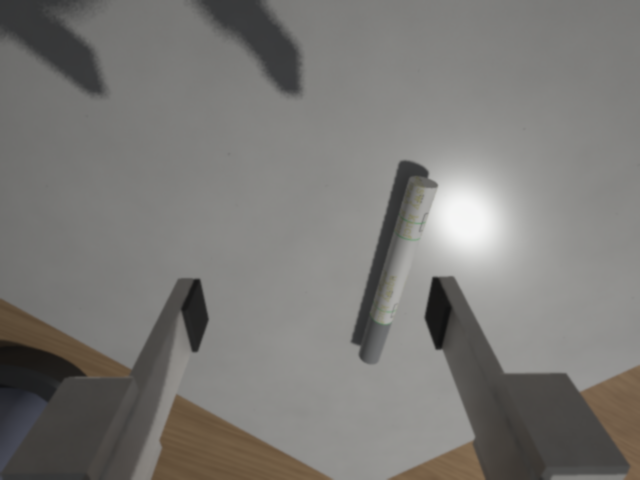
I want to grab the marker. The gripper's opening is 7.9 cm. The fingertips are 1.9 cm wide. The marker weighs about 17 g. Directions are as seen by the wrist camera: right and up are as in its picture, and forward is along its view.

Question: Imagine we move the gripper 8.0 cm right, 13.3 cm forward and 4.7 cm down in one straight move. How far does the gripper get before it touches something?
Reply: About 15.3 cm
